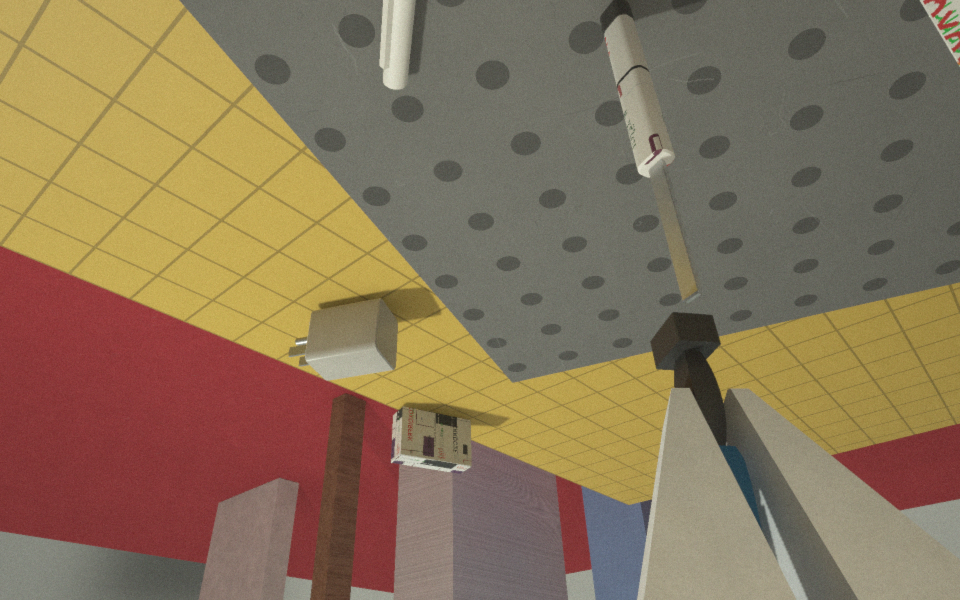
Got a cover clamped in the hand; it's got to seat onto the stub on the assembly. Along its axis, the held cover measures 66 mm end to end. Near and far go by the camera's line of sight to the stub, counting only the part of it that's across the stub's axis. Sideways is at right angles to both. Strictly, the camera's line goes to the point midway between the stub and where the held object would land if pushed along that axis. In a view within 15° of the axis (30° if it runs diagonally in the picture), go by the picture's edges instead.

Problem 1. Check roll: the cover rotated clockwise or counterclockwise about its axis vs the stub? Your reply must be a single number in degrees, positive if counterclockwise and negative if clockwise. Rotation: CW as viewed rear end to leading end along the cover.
+21.7
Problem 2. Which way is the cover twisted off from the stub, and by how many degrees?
Counterclockwise, 21.7°
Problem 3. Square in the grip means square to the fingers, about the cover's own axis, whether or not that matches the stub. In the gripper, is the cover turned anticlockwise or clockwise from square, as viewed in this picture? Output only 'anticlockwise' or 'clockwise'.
clockwise
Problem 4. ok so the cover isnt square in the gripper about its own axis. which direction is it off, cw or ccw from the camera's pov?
cw
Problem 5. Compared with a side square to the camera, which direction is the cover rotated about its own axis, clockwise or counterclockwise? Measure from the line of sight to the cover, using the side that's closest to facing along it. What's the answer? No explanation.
Clockwise
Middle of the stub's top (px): (693, 298)
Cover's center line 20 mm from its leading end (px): (698, 402)
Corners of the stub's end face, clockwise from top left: (684, 302), (698, 292), (701, 294), (688, 303)
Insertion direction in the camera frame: [-0.03, -0.83, 0.56]
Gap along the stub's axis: 8.5 mm
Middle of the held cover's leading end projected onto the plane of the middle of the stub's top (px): (673, 300)
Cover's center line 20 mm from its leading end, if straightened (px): (698, 402)
